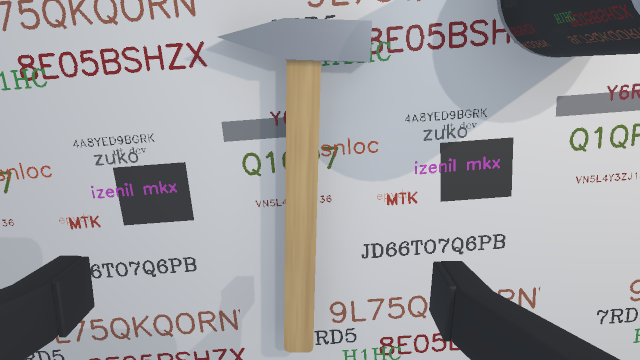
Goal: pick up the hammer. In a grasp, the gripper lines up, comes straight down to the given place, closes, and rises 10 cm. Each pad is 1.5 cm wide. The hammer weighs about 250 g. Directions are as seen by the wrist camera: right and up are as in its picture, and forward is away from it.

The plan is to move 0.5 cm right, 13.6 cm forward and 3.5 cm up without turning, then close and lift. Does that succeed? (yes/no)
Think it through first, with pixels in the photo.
Open fingertips: [223, 165] and [380, 168]
Their height above the table: 1.8 cm
Way in: clear.
Between the pads: nothing. They close 0.2 cm short of it.
Answer: no
